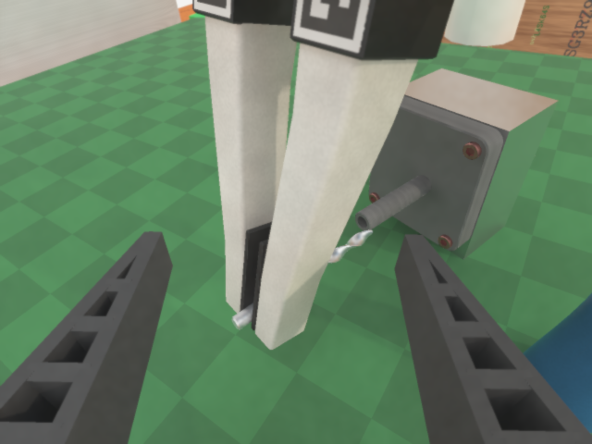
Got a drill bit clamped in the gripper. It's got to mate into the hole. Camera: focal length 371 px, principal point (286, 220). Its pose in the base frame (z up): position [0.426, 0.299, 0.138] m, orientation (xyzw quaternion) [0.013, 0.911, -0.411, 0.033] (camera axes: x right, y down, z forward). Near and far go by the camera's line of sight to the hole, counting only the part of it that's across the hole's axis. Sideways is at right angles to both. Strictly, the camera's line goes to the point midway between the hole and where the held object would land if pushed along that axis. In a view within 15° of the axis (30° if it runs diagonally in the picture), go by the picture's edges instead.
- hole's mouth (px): (362, 222)
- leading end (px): (369, 232)
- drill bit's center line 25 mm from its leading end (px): (320, 265)
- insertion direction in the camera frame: [0.79, -0.44, 0.42]
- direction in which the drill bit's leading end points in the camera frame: [0.78, -0.45, 0.44]
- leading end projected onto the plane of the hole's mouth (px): (375, 228)

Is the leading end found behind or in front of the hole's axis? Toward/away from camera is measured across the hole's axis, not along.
in front

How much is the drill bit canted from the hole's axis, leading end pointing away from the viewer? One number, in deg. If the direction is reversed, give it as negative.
1.4

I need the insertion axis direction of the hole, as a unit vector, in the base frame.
[-0.79, -0.61, 0.00]

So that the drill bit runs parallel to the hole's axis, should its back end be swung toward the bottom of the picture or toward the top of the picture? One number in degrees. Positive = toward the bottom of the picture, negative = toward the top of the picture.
-1.0

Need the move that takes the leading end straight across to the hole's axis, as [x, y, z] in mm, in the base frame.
[4.1, -5.3, -1.1]

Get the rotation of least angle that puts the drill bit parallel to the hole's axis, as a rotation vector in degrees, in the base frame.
[0, 0, -2]
